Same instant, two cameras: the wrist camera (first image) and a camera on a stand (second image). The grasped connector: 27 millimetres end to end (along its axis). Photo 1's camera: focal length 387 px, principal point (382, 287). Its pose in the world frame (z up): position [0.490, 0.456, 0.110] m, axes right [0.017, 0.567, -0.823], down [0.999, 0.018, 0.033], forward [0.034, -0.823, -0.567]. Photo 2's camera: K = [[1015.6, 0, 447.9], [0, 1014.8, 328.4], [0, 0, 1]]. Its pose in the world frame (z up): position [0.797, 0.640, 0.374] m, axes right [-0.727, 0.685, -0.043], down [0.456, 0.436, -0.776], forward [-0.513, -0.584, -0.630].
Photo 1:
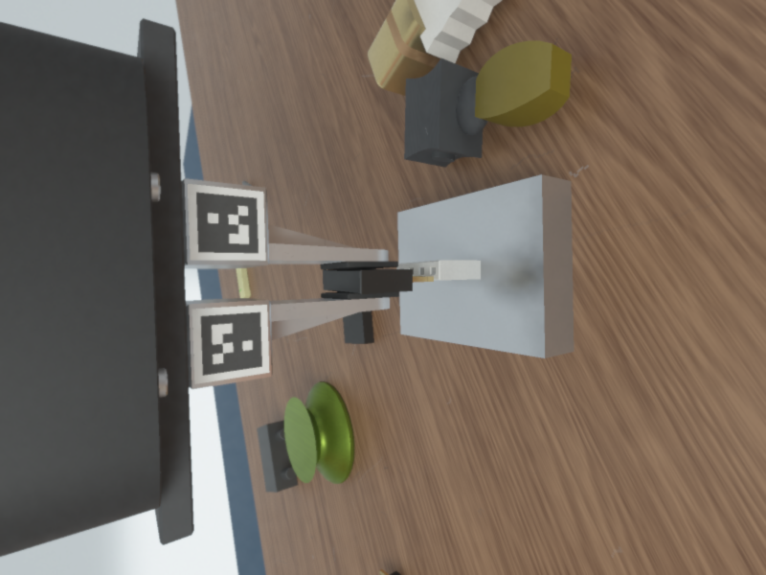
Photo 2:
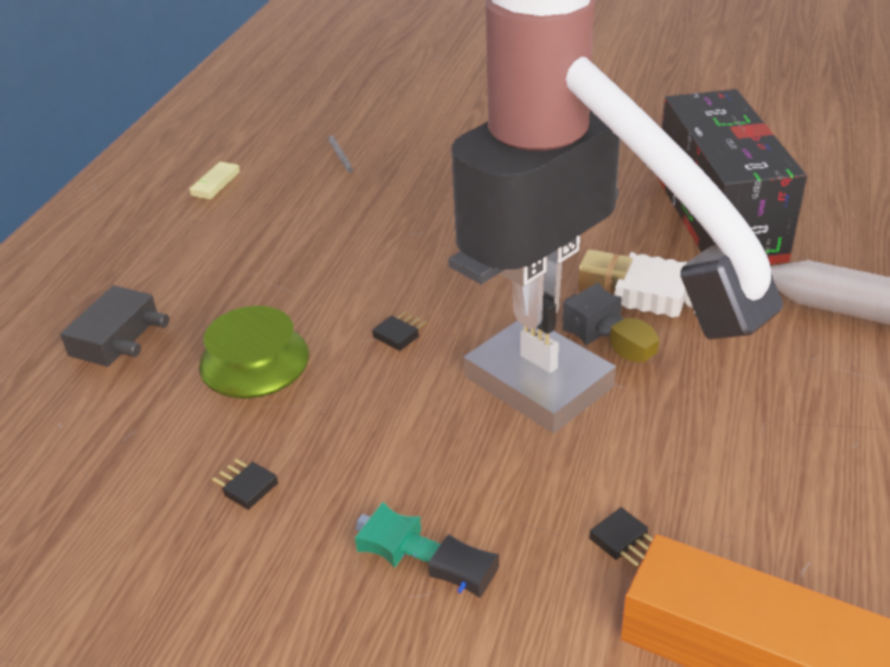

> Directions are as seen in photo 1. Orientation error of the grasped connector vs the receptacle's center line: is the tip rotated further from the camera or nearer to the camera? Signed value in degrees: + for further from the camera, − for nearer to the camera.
1

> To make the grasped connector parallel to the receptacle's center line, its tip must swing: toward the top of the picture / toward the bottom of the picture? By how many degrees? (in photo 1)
0°
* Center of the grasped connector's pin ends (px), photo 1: (415, 278)
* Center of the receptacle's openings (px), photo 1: (416, 271)
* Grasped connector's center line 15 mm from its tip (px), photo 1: (376, 279)
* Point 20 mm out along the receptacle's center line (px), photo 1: (361, 272)
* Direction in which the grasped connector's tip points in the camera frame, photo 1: [0.82, -0.04, 0.58]
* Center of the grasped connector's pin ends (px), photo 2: (536, 337)
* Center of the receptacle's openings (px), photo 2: (539, 336)
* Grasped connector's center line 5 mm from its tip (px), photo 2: (536, 330)
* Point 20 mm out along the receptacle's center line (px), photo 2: (539, 306)
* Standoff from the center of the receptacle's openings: 0.3 mm
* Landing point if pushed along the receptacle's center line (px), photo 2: (536, 338)
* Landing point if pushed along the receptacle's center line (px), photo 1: (416, 278)
